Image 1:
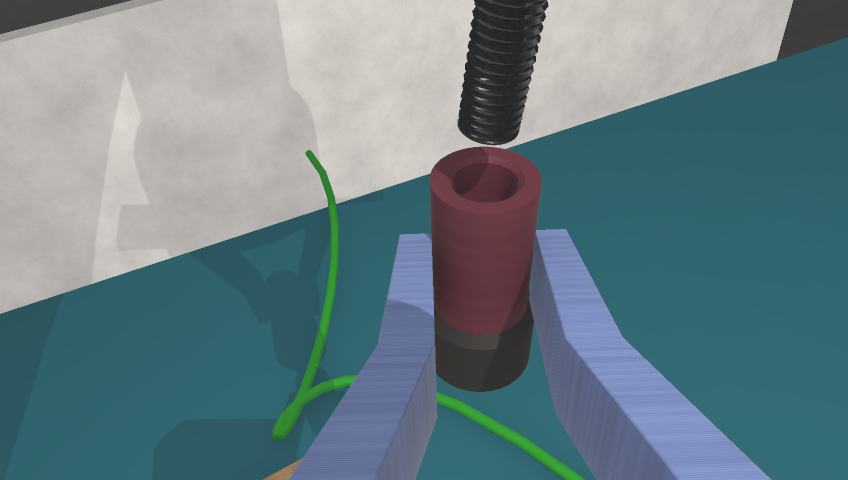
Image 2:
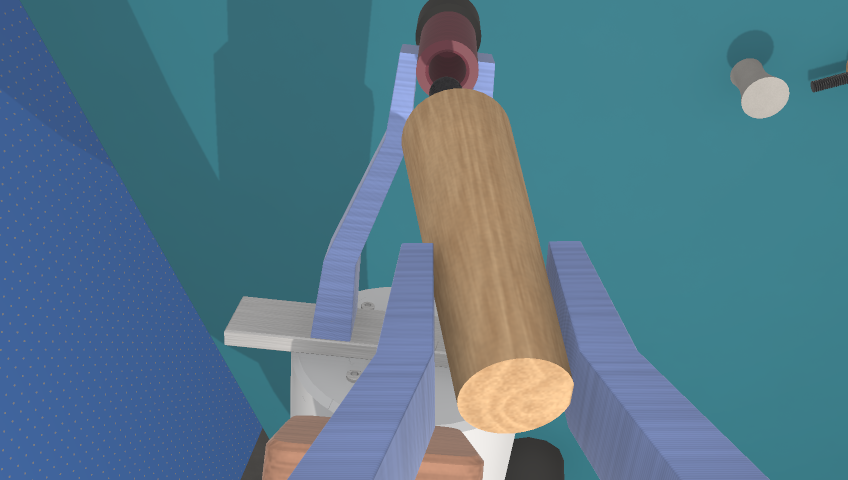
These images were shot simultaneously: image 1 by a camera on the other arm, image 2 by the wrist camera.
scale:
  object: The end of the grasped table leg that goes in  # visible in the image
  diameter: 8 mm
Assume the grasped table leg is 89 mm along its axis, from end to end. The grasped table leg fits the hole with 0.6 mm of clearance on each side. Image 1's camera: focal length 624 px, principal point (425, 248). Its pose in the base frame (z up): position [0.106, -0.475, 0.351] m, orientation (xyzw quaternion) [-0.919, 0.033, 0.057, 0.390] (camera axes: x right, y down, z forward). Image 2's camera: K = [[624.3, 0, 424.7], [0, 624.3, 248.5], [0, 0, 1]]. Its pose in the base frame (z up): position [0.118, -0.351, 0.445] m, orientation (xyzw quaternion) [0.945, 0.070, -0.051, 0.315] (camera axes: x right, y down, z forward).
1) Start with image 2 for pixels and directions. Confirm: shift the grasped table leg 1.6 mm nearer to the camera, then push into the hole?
No. Swing the grasped table leg's back end 6 deg to the left and 2 deg nearer to the camera, pivoting on its tip. Then make that move, and slide it straight in.
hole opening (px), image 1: (485, 177)
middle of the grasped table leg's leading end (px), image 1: (488, 128)
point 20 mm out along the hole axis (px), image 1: (491, 36)
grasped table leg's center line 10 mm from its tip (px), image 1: (501, 53)
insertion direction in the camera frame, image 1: [0.03, 0.73, 0.68]
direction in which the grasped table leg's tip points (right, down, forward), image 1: [-0.08, 0.71, 0.70]
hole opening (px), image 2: (447, 71)
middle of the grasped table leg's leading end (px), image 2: (445, 92)
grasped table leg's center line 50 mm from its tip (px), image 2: (474, 215)
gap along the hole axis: 8.9 mm
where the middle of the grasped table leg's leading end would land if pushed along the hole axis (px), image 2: (446, 78)
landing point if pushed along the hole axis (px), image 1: (485, 185)
